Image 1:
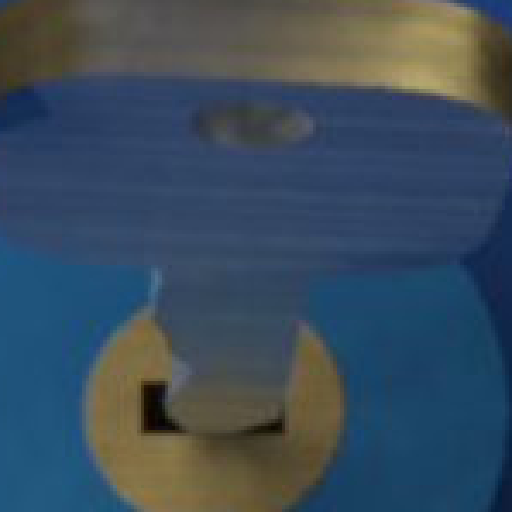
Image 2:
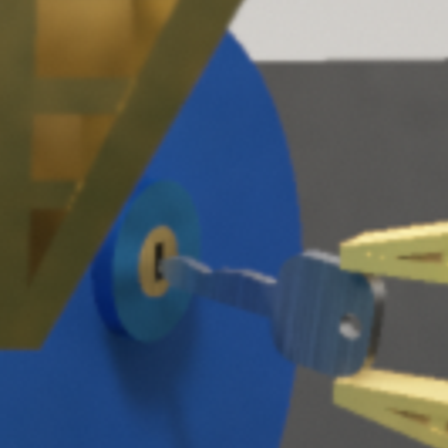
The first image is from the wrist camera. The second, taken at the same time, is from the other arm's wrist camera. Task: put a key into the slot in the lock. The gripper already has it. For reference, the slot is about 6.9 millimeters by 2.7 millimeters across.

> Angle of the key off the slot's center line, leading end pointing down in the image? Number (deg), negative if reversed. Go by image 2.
-8
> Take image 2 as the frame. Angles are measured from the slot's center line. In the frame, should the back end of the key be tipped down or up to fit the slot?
up
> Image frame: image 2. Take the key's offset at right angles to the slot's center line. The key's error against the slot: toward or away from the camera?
Toward
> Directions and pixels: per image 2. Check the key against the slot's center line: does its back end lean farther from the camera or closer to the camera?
closer
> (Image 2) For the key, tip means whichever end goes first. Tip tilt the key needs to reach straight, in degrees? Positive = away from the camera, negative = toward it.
-3°
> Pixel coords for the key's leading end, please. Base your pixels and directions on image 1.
[209, 410]
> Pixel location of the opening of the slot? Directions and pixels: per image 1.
[212, 408]
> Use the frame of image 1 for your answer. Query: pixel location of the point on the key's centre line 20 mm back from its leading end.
[227, 271]
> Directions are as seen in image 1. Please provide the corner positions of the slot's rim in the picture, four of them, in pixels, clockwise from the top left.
[141, 381], [285, 381], [284, 435], [139, 435]
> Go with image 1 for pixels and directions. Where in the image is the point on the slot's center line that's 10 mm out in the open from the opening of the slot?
[196, 324]
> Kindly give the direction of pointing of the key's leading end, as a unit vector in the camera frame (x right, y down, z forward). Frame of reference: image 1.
[-0.11, 0.21, 0.97]
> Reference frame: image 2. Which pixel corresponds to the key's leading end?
[163, 263]
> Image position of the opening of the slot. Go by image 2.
[158, 262]
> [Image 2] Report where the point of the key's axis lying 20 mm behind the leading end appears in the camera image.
[256, 292]
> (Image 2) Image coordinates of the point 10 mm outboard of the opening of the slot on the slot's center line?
[206, 268]
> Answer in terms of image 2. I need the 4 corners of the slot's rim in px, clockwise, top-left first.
[153, 244], [162, 240], [162, 279], [154, 283]
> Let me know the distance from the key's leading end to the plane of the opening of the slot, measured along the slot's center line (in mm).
1.5
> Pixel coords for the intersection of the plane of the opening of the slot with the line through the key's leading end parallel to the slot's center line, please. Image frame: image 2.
[156, 262]
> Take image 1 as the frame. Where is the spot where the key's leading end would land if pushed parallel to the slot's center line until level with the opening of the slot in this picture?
[211, 422]
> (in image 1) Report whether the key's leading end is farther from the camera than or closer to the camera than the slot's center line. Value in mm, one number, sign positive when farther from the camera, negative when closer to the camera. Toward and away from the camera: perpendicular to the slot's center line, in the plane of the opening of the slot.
-0.7
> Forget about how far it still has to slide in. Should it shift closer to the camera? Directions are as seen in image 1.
No
